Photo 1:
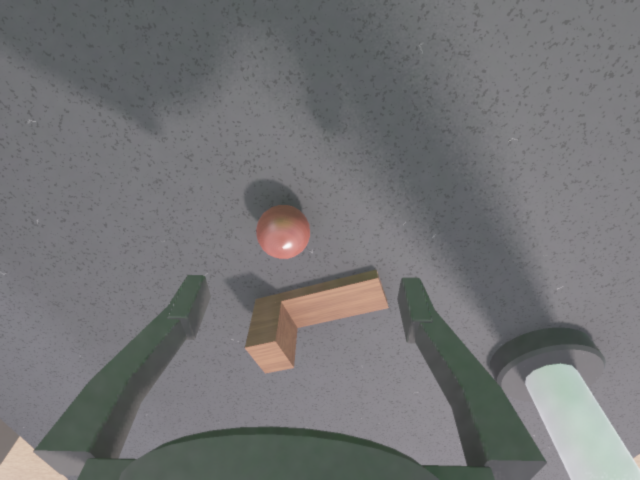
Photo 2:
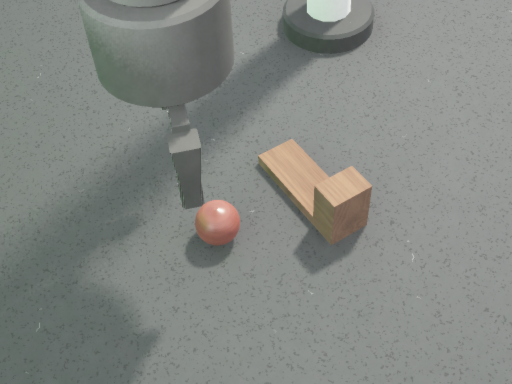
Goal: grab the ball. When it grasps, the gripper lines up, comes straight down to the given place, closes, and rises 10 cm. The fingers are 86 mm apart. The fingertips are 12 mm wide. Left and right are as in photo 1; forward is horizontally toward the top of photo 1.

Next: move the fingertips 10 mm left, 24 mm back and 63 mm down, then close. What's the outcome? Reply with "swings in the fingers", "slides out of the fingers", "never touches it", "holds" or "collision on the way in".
holds

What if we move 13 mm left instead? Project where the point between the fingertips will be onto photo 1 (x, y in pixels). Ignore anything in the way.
[274, 287]

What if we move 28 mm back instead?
[304, 326]
